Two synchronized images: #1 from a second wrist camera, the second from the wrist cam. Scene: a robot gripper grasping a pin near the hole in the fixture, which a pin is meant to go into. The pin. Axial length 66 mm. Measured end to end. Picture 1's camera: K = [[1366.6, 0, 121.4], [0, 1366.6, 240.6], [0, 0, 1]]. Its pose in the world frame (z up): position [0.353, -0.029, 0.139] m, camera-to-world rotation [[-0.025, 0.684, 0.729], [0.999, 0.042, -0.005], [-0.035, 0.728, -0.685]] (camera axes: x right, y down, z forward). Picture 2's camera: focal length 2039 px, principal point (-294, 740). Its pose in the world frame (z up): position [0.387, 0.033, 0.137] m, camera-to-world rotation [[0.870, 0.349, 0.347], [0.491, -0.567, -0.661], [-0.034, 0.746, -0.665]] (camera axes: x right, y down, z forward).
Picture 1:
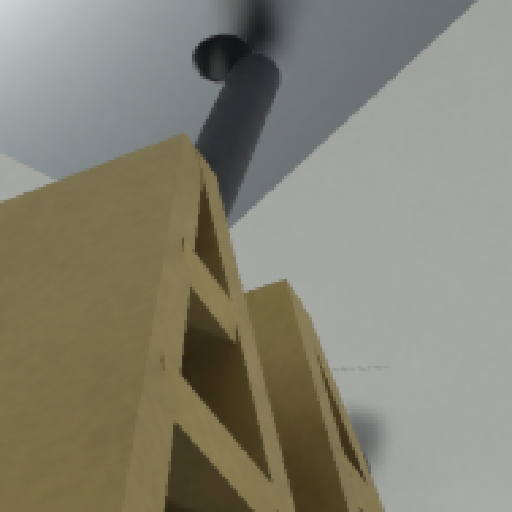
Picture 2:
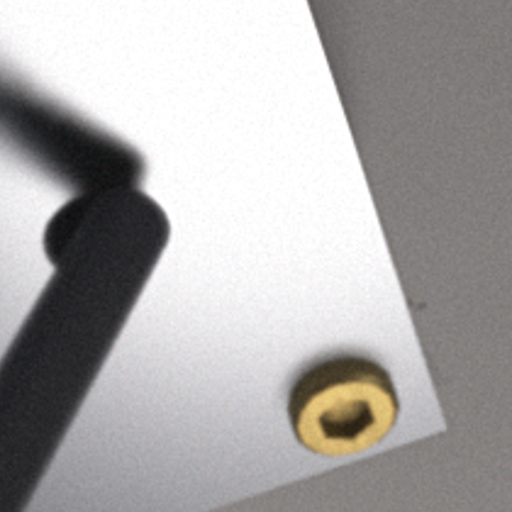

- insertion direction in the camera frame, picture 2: [0.03, -0.75, 0.67]
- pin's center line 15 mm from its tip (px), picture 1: (231, 132)
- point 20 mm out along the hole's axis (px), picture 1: (227, 200)
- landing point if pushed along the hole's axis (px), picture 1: (254, 59)
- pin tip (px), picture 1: (255, 77)
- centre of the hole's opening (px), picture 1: (223, 58)
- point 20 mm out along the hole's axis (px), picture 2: (128, 452)
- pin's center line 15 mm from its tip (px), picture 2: (45, 373)

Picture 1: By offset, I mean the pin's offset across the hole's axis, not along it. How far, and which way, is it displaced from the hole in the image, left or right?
3.1 mm right

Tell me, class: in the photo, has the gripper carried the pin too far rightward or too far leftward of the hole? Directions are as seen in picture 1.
It has carried it too far rightward.
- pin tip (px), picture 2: (129, 225)
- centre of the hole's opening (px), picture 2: (94, 236)

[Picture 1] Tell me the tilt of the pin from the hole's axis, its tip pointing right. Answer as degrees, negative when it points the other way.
+9

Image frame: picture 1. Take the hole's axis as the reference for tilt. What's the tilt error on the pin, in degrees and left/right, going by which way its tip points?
9° right
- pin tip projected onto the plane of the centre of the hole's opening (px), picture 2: (124, 197)

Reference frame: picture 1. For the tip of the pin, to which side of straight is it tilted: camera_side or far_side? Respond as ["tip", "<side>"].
["tip", "far_side"]

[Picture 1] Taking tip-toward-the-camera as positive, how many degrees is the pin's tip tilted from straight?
-21 degrees
